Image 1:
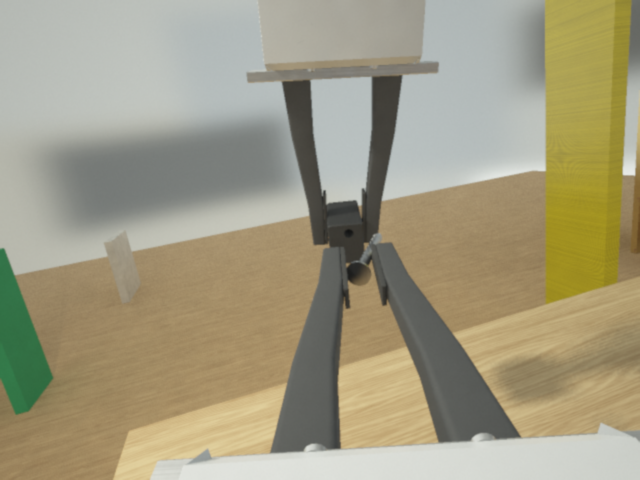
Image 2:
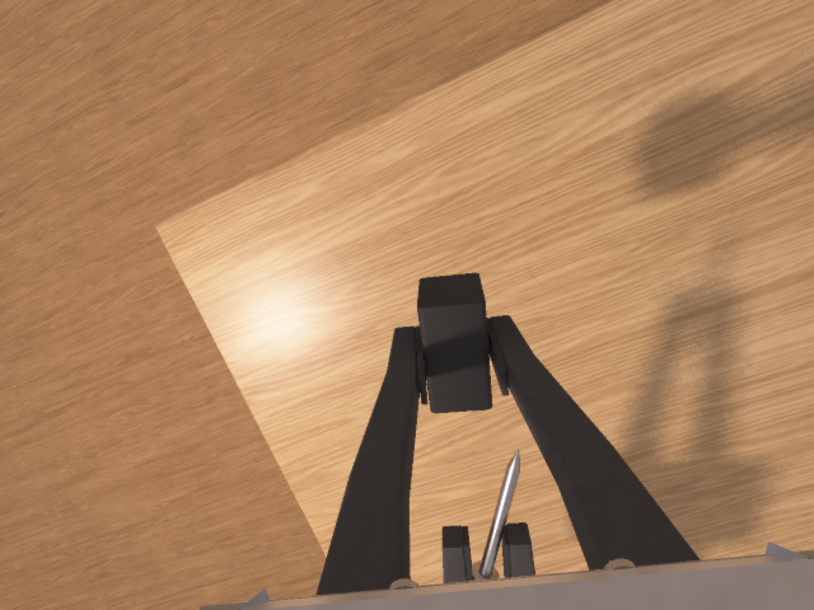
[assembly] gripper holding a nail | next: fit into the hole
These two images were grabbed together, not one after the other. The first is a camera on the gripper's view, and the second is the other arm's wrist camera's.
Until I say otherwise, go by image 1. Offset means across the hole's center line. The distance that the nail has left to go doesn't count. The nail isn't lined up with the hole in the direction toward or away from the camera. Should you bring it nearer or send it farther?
Farther

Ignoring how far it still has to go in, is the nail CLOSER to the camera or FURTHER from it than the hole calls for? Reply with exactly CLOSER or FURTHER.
CLOSER

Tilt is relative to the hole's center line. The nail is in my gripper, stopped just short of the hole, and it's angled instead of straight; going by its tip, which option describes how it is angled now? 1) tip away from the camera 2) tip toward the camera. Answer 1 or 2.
1

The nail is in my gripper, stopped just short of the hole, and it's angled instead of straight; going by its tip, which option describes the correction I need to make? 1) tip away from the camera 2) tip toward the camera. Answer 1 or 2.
2

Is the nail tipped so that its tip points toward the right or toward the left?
Its tip points toward the right.

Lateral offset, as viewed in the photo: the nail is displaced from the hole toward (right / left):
Right
